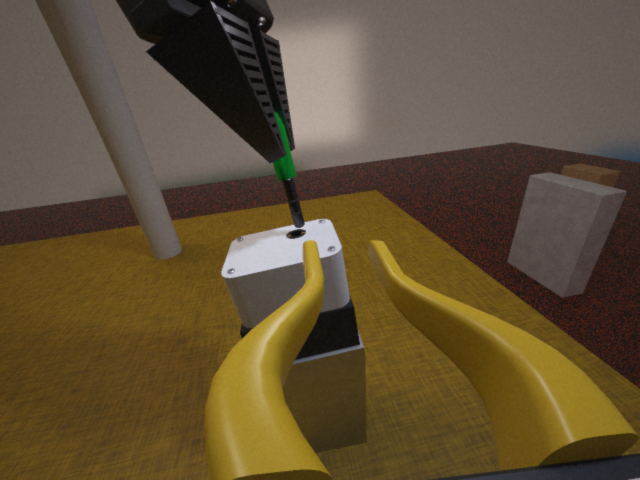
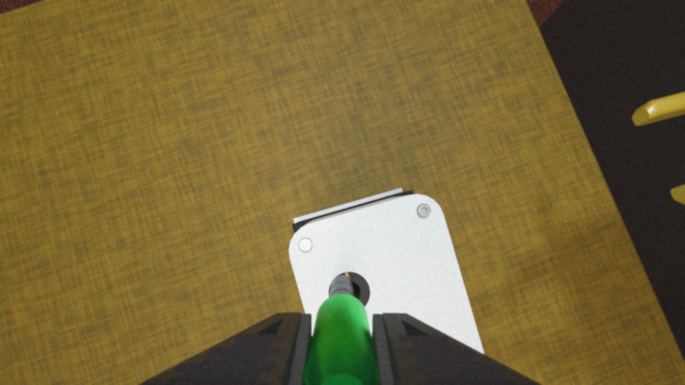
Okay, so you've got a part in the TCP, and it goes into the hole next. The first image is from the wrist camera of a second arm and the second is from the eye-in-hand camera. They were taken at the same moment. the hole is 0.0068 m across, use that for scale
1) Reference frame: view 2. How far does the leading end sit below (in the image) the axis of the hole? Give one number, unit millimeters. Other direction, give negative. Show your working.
Leading end at [342, 285], hole at [349, 292]
Gap along the axis ≈ 3.5 mm
Pushed straight in, it lands at [341, 283]
Its miss has a component of 9.6 px toward the top of the picture
Scale that way ≈ 3.44 px/mm
Offset = 9.6 / 3.44 = 2.8 mm
Final answer: -2.8
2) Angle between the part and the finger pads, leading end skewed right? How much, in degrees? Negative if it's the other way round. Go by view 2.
0
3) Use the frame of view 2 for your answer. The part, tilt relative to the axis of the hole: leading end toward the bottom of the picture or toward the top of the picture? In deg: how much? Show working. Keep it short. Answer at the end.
Leading end at [342, 285]
50 mm back along its center line: [341, 360]
If it were straight, that would be at [351, 347]
The difference has a component of 12.5 px toward the bottom of the picture
At about 6.33 px/mm, that's 12.5 / 6.33 = 2.0 mm
Its rear end leans asin(2.0 / 50) = 2° that way, so its leading end points toward the top of the picture
Final answer: 2° up
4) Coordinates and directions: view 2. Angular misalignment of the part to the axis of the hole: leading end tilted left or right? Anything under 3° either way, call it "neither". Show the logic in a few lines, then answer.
Leading end at [342, 285]
50 mm back along its center line: [341, 360]
If it were straight, that would be at [351, 347]
The difference has a component of 9.5 px left
At about 6.25 px/mm, that's 9.5 / 6.25 = 1.5 mm
Its rear end leans asin(1.5 / 50) = 2° that way, so its leading end points right
Final answer: neither
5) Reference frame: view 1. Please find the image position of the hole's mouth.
[296, 233]
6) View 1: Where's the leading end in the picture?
[300, 226]
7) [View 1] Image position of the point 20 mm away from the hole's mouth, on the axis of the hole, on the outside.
[288, 202]
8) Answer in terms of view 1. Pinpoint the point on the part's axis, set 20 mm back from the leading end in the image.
[291, 194]
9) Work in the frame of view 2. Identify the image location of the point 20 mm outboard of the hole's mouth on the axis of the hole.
[353, 310]
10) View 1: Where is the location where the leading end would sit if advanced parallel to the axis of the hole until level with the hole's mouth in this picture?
[301, 231]
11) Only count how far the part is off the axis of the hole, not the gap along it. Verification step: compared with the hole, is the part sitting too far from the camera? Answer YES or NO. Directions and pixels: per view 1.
YES
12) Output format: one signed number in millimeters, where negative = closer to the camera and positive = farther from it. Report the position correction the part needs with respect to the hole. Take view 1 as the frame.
-1.2
